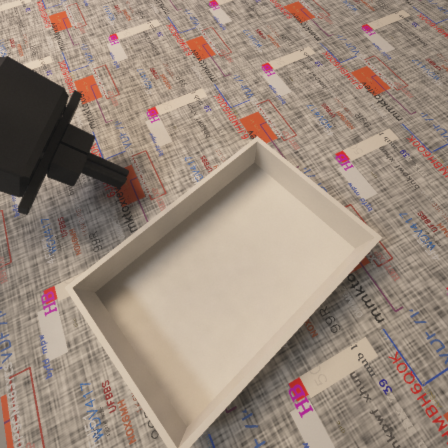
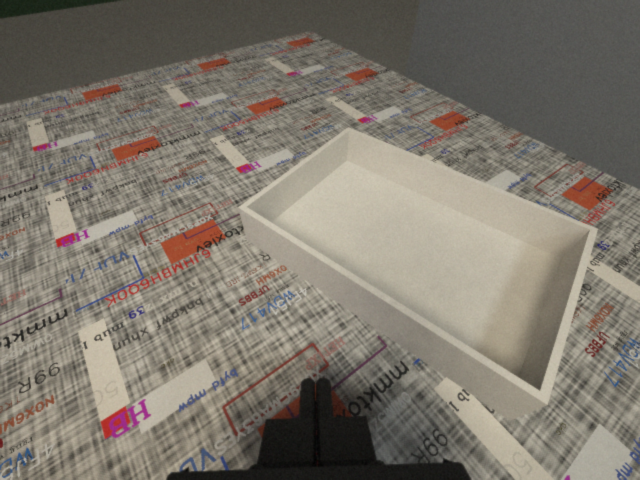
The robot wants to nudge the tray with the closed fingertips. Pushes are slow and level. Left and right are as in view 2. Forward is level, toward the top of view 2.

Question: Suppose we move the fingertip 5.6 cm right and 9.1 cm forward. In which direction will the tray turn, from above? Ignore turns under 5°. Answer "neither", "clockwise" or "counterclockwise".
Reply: neither
